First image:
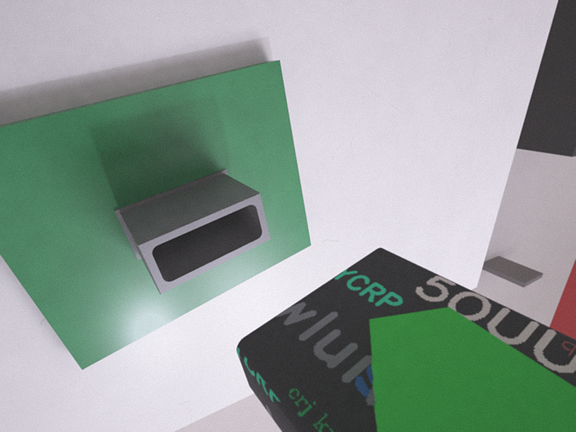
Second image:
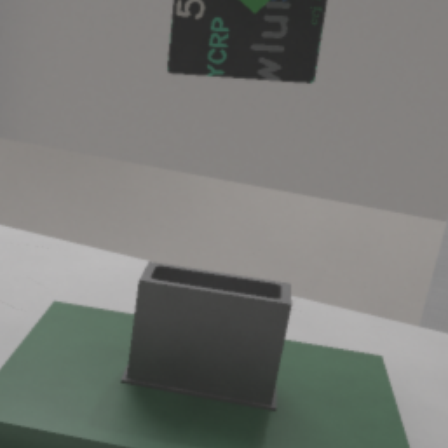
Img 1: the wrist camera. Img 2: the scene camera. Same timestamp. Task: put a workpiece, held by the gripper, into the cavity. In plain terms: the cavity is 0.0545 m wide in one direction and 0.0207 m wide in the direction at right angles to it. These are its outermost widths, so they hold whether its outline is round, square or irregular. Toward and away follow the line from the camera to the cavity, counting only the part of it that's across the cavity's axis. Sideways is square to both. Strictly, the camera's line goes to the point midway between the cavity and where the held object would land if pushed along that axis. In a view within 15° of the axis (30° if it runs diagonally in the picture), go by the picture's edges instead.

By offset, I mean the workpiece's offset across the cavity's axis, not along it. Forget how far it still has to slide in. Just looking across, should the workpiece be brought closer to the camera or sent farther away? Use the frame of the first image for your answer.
farther away
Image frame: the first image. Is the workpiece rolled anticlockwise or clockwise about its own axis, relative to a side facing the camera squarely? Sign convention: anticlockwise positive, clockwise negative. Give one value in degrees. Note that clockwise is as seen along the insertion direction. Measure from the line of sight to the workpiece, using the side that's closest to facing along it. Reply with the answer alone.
-29
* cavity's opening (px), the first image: (212, 241)
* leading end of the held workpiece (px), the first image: (321, 311)
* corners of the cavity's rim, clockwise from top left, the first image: (149, 248), (255, 202), (263, 236), (165, 284)
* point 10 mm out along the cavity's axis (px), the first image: (220, 249)
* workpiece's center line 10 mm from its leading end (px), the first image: (345, 331)
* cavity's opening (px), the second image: (216, 281)
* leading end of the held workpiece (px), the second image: (239, 76)
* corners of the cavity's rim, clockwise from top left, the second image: (156, 265), (281, 284), (281, 300), (149, 278)
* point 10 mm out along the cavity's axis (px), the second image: (220, 259)
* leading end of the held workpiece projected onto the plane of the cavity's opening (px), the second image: (206, 289)
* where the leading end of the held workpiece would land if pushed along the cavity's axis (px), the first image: (211, 217)
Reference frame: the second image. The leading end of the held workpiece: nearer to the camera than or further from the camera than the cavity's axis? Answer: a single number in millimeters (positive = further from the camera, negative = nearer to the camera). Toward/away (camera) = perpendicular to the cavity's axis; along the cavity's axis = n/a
-12
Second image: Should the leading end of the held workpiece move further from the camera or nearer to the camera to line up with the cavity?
further
